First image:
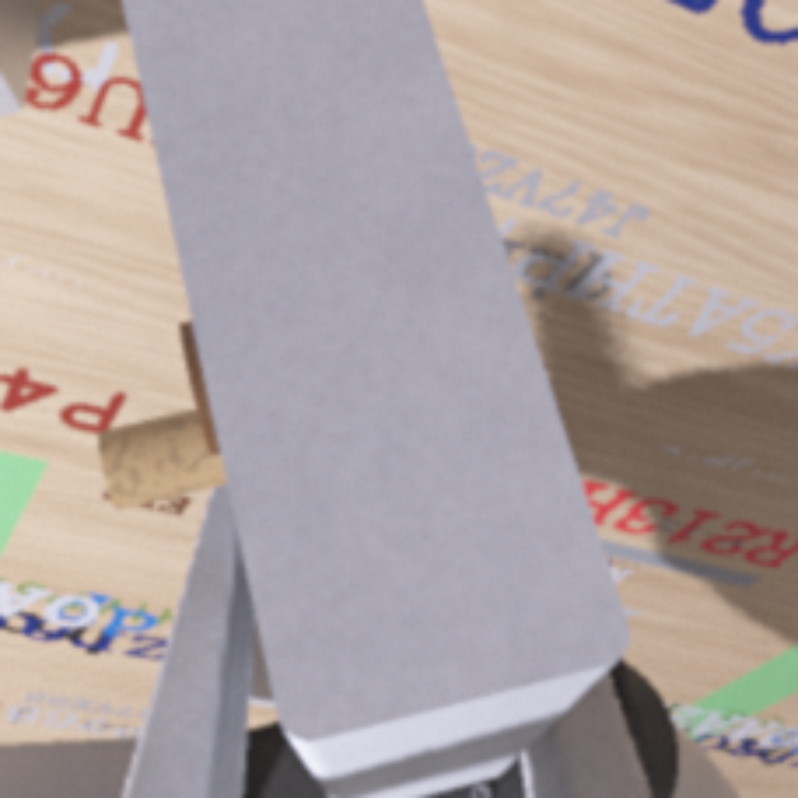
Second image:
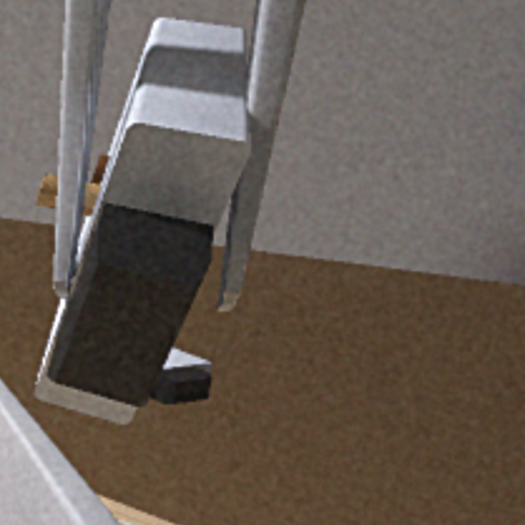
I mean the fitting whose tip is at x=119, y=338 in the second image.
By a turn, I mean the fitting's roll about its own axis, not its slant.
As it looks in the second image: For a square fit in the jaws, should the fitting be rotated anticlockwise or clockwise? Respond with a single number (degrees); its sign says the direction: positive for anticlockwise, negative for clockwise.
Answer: 12

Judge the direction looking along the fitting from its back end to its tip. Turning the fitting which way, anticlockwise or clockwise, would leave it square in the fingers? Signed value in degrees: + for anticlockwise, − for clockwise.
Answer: -12

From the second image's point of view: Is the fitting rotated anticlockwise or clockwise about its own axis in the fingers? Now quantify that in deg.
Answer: clockwise, 12°

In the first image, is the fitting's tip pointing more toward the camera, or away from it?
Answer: away

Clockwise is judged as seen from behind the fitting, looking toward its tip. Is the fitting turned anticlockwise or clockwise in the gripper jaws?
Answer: anticlockwise
